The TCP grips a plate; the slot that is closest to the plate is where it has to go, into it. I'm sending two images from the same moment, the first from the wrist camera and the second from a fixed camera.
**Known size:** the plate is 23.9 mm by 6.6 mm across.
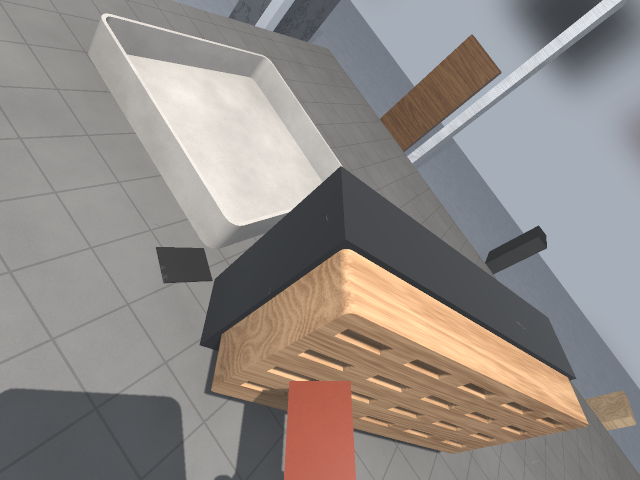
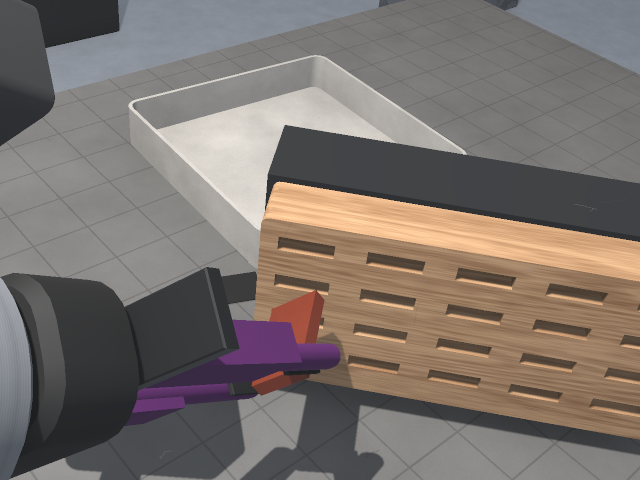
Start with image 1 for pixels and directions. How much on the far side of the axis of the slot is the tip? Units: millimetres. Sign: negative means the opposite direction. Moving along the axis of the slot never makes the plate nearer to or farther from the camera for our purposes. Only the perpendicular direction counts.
3.5

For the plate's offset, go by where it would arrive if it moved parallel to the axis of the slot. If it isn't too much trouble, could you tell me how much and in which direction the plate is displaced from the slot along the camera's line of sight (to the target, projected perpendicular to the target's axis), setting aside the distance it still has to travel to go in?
3.5 mm away from the camera

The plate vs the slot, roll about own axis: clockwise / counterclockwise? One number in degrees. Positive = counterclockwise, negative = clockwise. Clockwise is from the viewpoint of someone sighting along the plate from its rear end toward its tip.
41

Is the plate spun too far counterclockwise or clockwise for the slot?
Counterclockwise

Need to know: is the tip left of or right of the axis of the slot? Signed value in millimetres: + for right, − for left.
-2.9

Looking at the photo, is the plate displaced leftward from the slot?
Yes

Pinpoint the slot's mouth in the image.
(326, 360)

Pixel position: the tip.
(320, 383)

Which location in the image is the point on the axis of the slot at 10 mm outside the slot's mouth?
(327, 385)

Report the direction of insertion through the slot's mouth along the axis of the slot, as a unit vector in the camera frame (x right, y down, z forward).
[0.00, -0.75, 0.66]

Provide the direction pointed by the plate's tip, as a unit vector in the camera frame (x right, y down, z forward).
[0.00, -0.75, 0.66]

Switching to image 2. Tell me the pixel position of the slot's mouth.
(301, 284)

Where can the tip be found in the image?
(298, 304)

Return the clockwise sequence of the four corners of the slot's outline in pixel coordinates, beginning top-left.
(275, 274), (329, 283), (327, 295), (273, 285)

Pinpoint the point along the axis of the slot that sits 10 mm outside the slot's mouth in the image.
(298, 299)

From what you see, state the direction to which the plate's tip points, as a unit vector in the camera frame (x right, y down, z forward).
[0.14, -0.61, 0.78]

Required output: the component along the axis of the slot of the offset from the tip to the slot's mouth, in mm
7.9

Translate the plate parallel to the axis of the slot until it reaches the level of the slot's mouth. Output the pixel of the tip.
(301, 292)

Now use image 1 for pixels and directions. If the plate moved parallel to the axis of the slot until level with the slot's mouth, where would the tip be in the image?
(320, 364)

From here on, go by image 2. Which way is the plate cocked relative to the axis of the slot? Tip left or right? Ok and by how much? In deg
0°
